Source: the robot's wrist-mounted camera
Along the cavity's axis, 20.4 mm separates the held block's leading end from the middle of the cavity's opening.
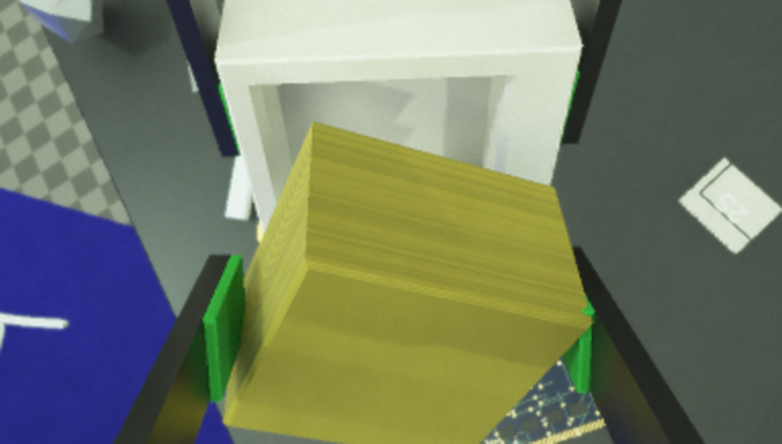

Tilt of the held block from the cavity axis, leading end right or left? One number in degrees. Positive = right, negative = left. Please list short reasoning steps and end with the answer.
Leading end at [389, 235]
30 mm back along its center line: [396, 369]
If it were straight, that would be at [394, 382]
The difference has a component of 2.2 px right
At about 5.81 px/mm, that's 2.2 / 5.81 = 0.4 mm
Its tail end leans asin(0.4 / 30) = 1° that way, so its leading end points left
So: -1
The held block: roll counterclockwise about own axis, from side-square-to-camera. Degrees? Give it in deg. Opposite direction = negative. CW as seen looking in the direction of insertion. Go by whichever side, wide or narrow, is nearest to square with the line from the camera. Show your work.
Across its leading end, its midline runs from [278, 208] to [492, 259]
Square to the camera, that would run from [274, 241] to [504, 229]
So it's rolled about 24° clockwise
So: -24
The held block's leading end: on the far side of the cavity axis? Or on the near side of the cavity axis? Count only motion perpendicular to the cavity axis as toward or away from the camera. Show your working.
Leading end at [389, 235], cavity at [387, 162]
Gap along the axis ≈ 20.4 mm
Pushed straight in, it lands at [386, 154]
Its miss has a component of 7.7 px to the near side
Scale that way ≈ 2.81 px/mm
Offset = 7.7 / 2.81 = 2.7 mm
So: near side
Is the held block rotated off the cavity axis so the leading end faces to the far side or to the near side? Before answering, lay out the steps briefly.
Leading end at [389, 235]
30 mm back along its center line: [396, 369]
If it were straight, that would be at [394, 382]
The difference has a component of 11.0 px to the near side
At about 2.31 px/mm, that's 11.0 / 2.31 = 4.8 mm
Its tail end leans asin(4.8 / 30) = 9° that way, so its leading end points to the far side
So: far side
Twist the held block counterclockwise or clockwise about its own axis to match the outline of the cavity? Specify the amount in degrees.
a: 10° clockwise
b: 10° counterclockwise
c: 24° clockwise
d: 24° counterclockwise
d
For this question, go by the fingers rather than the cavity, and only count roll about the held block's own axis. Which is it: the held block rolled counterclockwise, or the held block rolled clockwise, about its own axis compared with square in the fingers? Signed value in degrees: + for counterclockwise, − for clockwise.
-22
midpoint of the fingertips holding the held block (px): [396, 286]
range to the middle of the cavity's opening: 16.9 cm
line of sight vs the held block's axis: 49°
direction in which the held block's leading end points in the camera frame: [-0.04, -0.65, 0.76]
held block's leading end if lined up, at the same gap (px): [389, 242]
